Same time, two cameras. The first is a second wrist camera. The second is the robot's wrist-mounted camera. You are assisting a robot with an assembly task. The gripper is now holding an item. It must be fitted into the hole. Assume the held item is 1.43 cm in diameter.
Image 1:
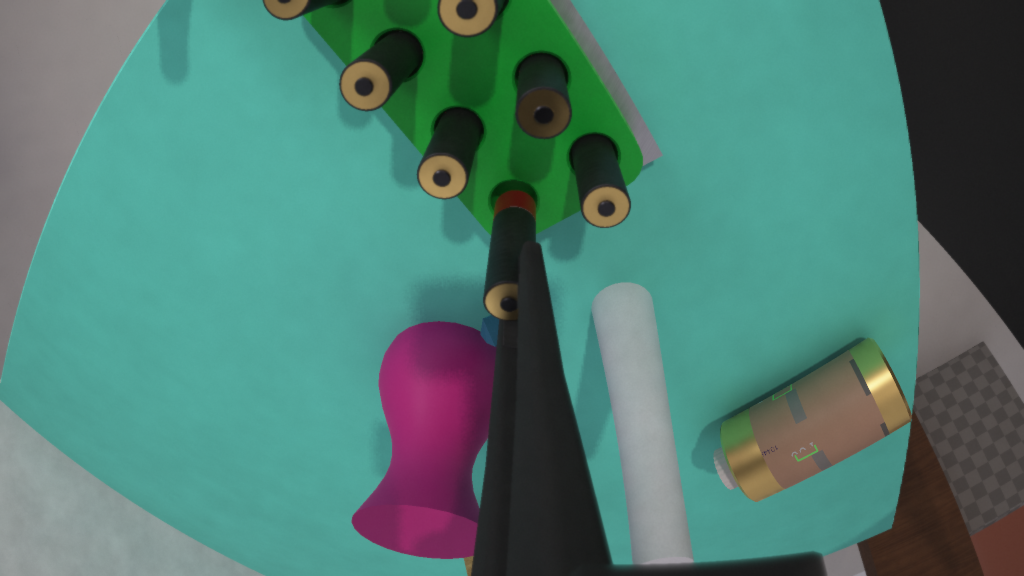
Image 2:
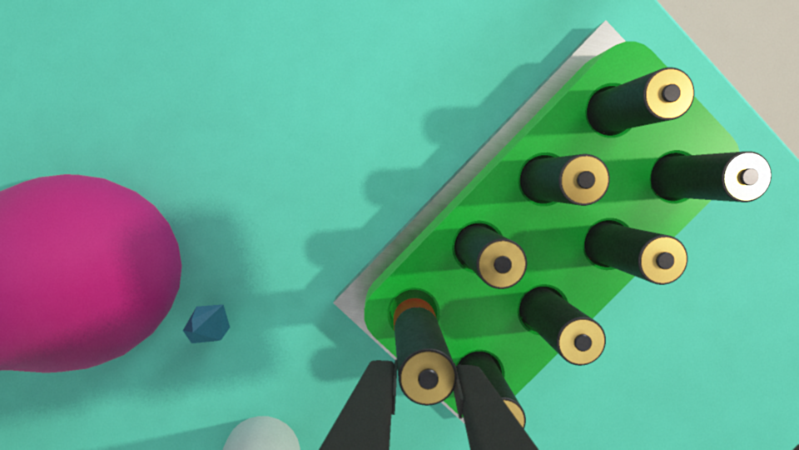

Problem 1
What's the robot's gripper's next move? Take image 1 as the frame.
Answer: It's lined up and straight, so slide it straight in.
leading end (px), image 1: (515, 207)
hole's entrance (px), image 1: (513, 202)
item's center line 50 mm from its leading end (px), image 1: (509, 302)
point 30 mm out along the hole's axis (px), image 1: (510, 251)
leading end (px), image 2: (414, 318)
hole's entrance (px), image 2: (413, 313)
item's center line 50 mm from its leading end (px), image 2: (427, 378)
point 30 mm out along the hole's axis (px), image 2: (420, 342)
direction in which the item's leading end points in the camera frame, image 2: [-0.04, -0.10, 0.99]
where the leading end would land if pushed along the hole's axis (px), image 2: (413, 315)
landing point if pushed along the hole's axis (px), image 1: (515, 202)
